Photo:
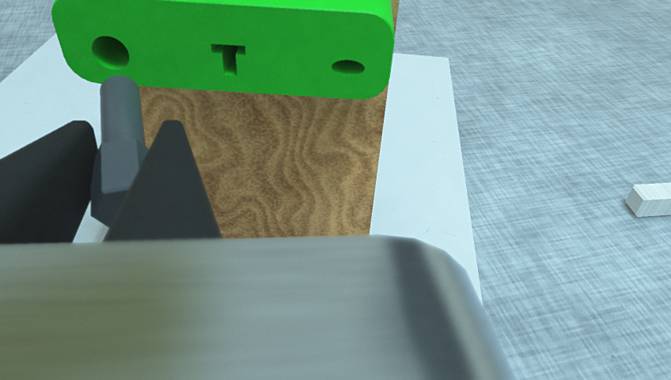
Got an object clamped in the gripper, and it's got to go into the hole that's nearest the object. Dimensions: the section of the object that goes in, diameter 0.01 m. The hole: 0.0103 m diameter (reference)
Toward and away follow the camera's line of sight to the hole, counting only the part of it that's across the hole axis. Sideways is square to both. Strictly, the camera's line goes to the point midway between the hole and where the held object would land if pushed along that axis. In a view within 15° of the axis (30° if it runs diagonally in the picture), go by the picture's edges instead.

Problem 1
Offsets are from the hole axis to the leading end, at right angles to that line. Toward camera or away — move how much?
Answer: 0.8 mm toward the camera.

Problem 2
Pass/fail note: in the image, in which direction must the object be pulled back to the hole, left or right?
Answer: Left

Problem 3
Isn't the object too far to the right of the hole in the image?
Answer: Yes

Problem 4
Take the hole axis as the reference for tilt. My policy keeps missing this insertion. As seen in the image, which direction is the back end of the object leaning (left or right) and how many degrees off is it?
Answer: Right, 17 degrees
